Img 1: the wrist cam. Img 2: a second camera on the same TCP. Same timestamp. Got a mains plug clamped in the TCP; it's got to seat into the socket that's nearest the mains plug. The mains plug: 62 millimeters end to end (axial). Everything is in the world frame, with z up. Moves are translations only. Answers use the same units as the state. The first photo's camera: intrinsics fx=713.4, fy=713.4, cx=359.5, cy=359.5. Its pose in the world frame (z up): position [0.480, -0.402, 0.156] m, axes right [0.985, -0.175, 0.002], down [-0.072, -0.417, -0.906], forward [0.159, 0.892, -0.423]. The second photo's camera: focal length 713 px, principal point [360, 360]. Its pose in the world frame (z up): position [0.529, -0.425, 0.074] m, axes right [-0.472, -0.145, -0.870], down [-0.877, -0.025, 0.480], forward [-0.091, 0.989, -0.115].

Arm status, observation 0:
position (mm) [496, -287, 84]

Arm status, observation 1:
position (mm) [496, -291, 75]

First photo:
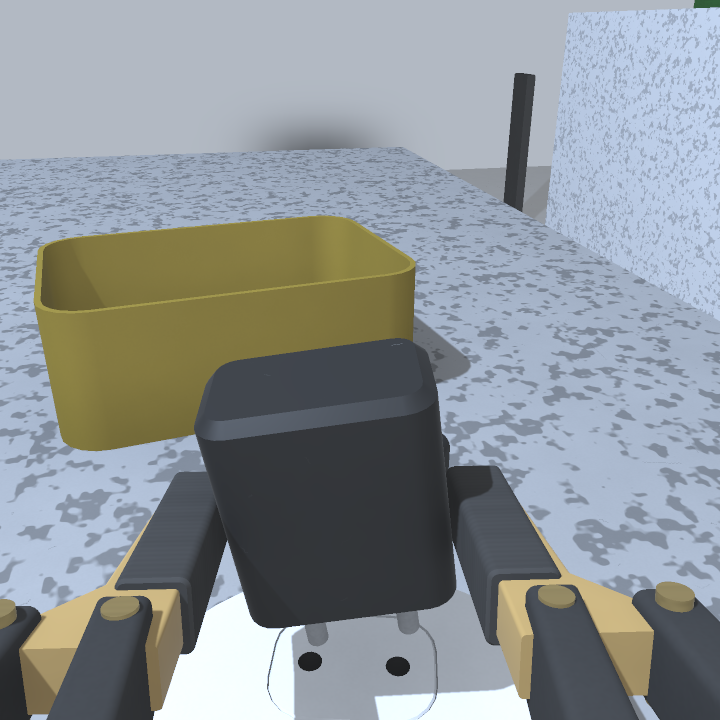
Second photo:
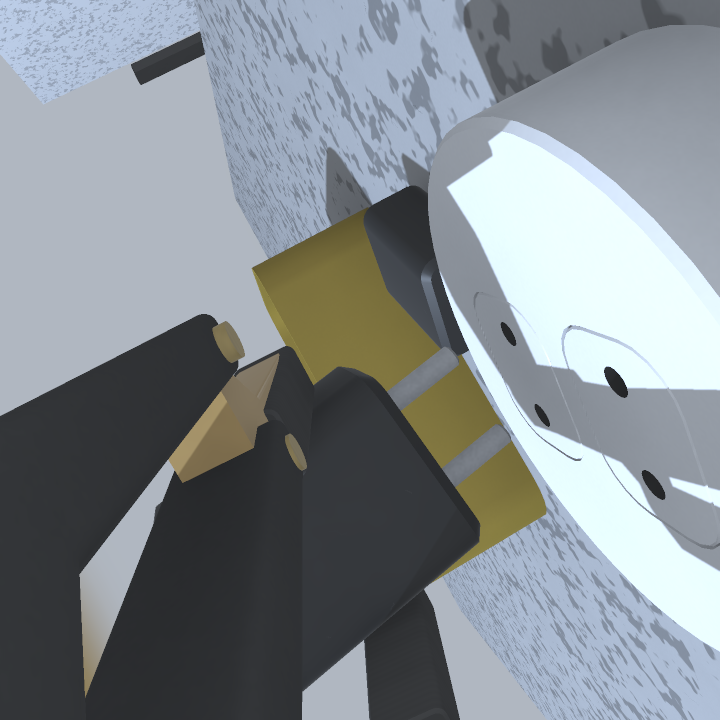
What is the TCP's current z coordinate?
75 mm

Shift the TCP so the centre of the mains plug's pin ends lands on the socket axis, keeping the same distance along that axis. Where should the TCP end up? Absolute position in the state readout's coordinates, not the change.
[494, -289, 75]

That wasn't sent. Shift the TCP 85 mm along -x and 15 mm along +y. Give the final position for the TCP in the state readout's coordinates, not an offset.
[411, -276, 75]

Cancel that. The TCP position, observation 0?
[496, -287, 84]
